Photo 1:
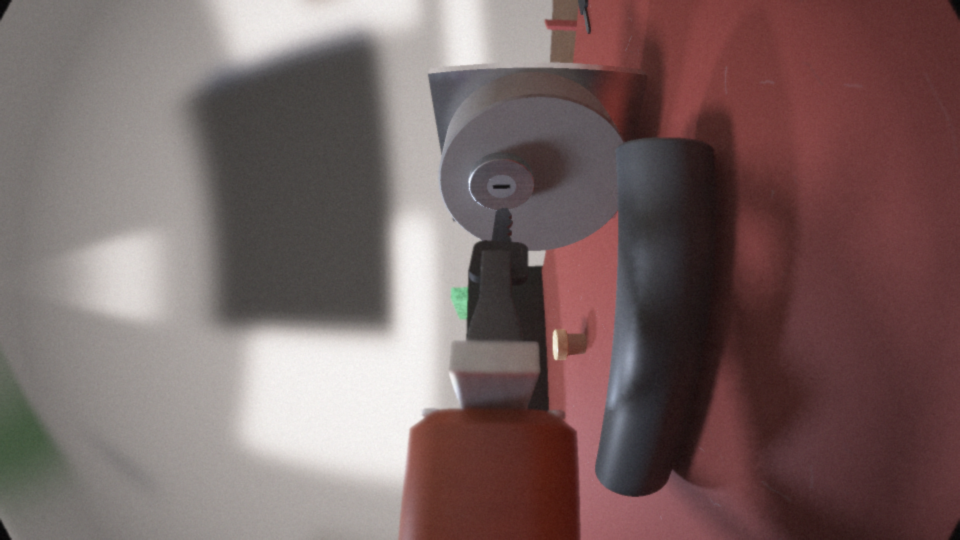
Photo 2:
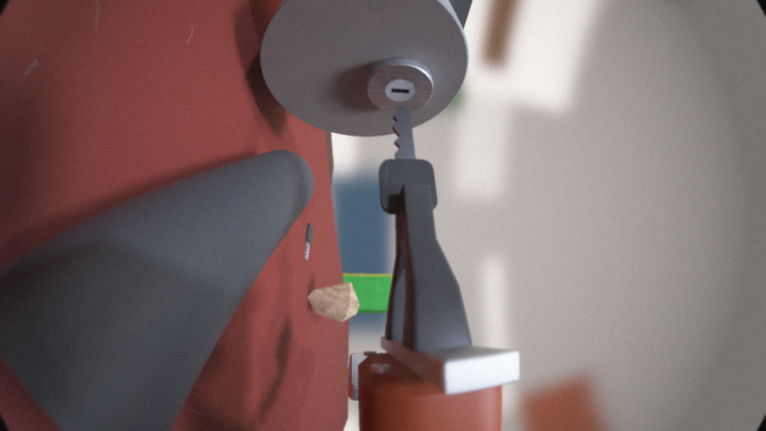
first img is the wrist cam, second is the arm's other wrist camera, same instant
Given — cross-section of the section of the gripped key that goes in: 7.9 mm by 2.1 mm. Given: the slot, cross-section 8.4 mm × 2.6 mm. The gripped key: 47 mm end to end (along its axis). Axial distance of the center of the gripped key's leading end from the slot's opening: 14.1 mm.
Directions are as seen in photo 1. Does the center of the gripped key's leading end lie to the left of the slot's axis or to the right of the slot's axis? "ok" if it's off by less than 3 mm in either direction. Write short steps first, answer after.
Tip at [505, 209], slot at [501, 186]
Gap along the axis ≈ 14.1 mm
Pushed straight in, it lands at [504, 190]
Its miss has a component of 2.6 px to the right
Scale that way ≈ 2.08 px/mm
Offset = 2.6 / 2.08 = 1.2 mm
=> ok

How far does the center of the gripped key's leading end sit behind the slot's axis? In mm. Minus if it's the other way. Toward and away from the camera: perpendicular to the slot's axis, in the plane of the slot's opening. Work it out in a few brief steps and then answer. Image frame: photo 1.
Photo 1: tip at [505, 209], slot at [501, 186]
Photo 2: tip at [399, 106], slot at [400, 90]
Let g be the gap along the axis, d the offset away from photo 1's camera, and s the offset to the right in photo 1
s ≈ 1.3 mm
In photo 1 it looks 10.6 mm out along the axis: 0.6 g + 0.8 d - 0.01 s = 10.6
In photo 2 it looks 7.1 mm out along the axis: 0.65 g - 0.75 d - 0.14 s = 7.1
Solving: g = 14.2 mm, d = 2.6 mm
=> +2.6

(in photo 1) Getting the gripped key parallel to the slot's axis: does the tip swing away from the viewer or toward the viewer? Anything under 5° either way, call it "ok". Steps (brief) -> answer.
Tip at [505, 209]
20 mm back along its center line: [502, 235]
If it were straight, that would be at [506, 241]
The difference has a component of 5.6 px toward the viewer
At about 1.7 px/mm, that's 5.6 / 1.7 = 3.3 mm
Its back end leans asin(3.3 / 20) = 9° that way, so its tip points away from the viewer
=> Toward

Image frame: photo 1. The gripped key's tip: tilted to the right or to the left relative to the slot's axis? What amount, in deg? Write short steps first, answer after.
Tip at [505, 209]
20 mm back along its center line: [502, 235]
If it were straight, that would be at [506, 241]
The difference has a component of 3.5 px to the left
At about 2.44 px/mm, that's 3.5 / 2.44 = 1.4 mm
Its back end leans asin(1.4 / 20) = 4° that way, so its tip points to the right
=> 4° right
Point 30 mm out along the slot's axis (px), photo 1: [502, 230]
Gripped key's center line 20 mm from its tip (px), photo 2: [404, 147]
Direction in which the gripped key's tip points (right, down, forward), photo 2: [-0.06, -0.97, 0.23]
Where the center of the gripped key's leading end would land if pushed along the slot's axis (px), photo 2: [398, 86]

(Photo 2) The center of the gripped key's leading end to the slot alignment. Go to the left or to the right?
Right
